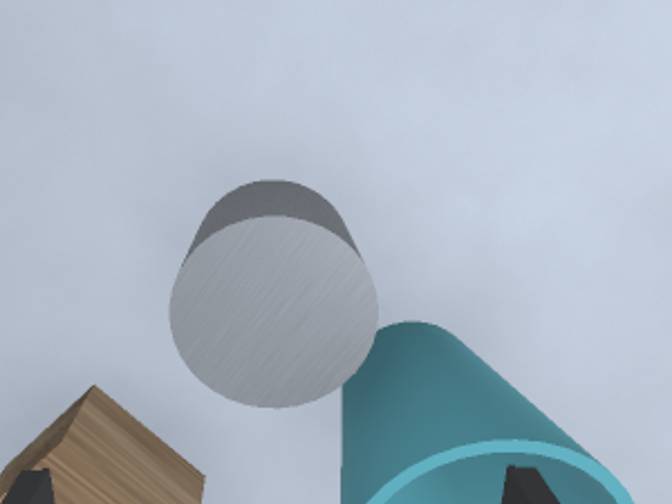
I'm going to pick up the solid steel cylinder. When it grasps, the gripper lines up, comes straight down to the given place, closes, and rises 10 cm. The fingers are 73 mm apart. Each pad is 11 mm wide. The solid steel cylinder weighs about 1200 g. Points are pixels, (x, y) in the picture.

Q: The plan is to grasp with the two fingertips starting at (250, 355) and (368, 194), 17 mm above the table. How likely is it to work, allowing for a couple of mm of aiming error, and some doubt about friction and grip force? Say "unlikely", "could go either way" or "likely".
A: could go either way
